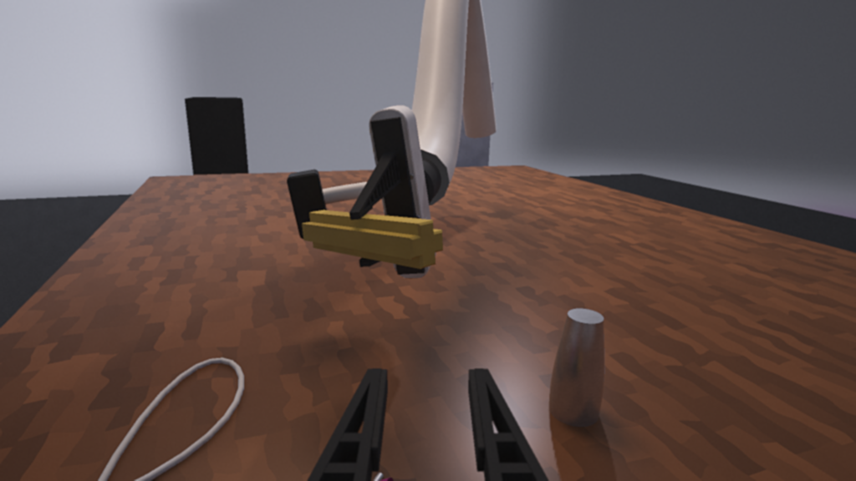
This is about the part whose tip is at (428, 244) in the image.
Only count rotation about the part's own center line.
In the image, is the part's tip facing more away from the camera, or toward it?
Toward
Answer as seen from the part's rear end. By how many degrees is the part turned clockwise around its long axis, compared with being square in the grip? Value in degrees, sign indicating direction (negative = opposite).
-8
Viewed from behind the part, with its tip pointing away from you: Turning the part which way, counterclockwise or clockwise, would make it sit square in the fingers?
Clockwise
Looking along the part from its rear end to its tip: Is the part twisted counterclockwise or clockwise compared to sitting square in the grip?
Counterclockwise
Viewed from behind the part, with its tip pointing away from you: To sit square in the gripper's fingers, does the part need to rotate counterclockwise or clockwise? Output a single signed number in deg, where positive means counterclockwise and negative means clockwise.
-8
